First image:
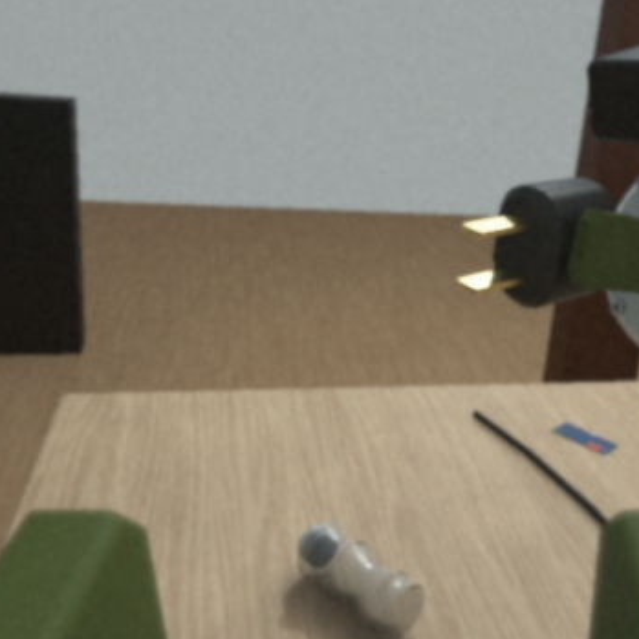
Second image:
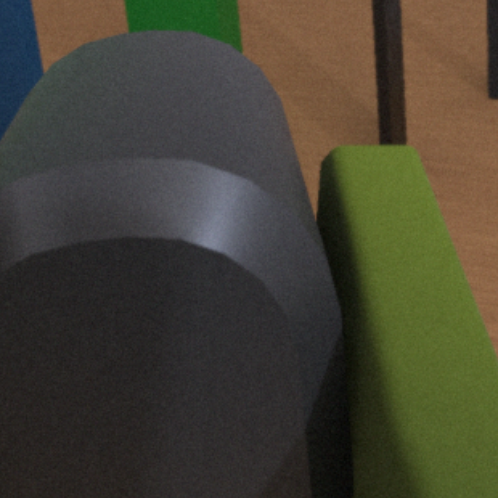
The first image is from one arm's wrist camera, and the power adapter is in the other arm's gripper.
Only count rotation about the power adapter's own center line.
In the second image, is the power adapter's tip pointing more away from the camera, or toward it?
away
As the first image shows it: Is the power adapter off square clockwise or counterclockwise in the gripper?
clockwise
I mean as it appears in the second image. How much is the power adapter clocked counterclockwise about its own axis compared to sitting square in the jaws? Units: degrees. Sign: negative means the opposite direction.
6
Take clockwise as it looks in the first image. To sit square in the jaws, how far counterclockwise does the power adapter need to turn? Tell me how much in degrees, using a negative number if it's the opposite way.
6
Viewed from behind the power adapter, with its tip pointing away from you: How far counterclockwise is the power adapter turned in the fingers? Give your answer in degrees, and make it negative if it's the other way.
6
